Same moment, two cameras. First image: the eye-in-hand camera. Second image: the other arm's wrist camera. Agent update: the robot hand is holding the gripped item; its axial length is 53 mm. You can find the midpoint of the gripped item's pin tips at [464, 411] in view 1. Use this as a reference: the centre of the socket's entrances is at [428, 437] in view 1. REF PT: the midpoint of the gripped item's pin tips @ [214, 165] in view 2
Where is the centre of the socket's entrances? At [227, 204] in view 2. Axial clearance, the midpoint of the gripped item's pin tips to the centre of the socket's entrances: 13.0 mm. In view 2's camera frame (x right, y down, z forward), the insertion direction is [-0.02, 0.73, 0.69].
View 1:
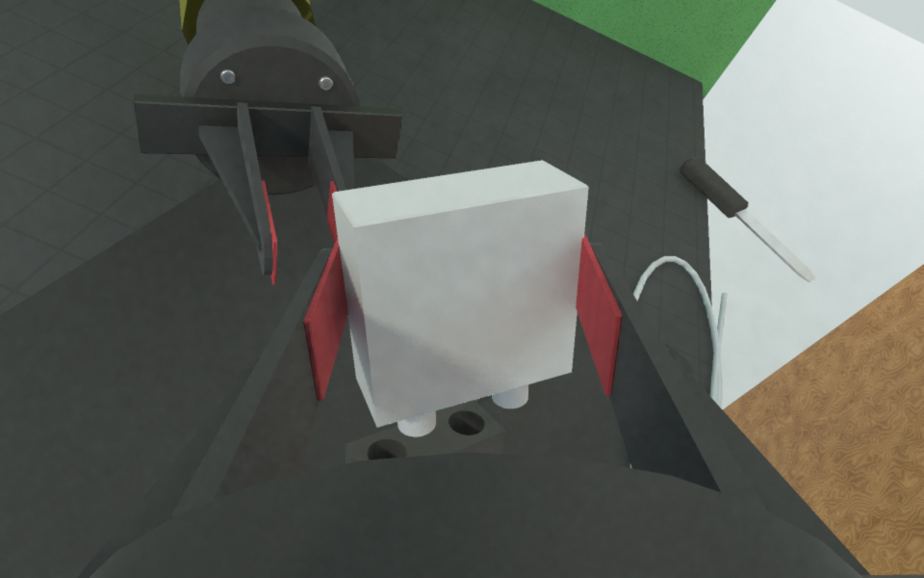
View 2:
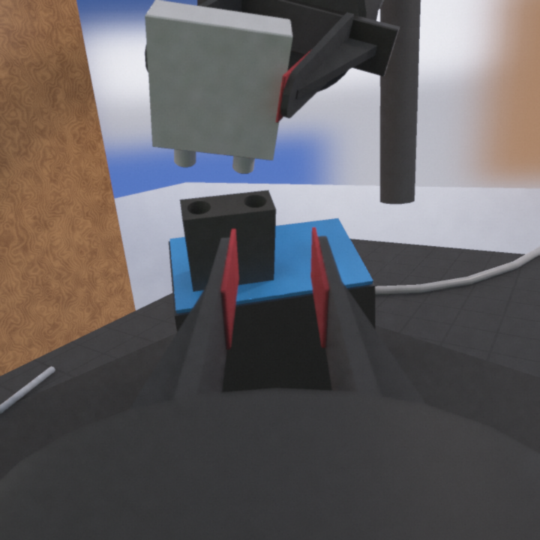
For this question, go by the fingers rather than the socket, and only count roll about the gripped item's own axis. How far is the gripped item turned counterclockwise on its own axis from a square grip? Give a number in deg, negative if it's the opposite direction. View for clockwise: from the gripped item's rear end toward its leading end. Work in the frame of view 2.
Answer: 22
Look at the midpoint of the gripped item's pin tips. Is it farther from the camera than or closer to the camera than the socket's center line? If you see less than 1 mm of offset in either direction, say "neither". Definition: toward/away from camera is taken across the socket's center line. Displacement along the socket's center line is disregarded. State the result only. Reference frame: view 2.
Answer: Farther
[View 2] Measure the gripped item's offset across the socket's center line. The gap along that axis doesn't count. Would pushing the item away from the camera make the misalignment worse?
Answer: Yes
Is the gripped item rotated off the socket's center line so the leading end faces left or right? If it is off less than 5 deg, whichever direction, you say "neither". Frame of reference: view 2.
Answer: Left
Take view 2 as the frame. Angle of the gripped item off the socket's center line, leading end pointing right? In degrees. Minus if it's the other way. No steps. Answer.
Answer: -7
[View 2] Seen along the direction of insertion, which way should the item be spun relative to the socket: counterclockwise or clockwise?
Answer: It should be spun counterclockwise.
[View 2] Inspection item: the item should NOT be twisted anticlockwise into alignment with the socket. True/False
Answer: False
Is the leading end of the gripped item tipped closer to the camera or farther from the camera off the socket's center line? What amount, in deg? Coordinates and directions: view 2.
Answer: 2 deg farther
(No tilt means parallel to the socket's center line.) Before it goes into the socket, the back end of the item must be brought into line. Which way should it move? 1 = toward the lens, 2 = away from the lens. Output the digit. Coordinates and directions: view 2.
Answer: 2
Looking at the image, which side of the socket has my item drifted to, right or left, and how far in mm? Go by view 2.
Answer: Left, 4 mm
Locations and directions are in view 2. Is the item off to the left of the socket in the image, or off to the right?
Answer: It's off to the left.
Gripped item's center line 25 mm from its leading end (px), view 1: [462, 318]
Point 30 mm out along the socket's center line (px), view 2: [223, 134]
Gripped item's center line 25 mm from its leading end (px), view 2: [217, 104]
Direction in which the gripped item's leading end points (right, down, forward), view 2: [-0.13, 0.71, 0.70]
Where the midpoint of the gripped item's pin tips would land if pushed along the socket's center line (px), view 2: [216, 193]
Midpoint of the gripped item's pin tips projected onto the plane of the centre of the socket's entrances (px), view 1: [459, 454]
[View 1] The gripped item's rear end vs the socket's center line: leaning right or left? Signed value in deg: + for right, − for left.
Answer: -7
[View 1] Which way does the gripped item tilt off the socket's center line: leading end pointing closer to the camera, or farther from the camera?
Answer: Farther
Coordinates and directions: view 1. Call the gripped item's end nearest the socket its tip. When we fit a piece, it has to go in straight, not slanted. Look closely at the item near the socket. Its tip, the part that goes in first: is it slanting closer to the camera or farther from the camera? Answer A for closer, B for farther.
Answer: B
